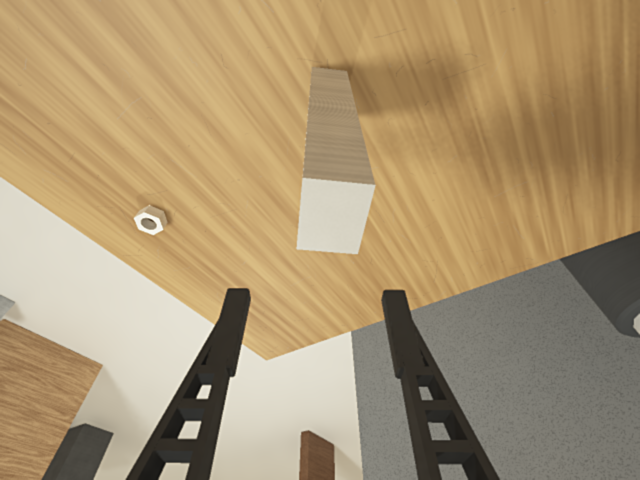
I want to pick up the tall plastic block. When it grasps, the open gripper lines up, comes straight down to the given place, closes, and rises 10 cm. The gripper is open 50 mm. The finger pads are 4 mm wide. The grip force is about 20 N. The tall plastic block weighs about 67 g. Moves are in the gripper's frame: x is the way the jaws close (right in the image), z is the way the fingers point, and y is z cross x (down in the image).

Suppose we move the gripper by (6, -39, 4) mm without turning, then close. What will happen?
It's held firmly, and lifts cleanly.
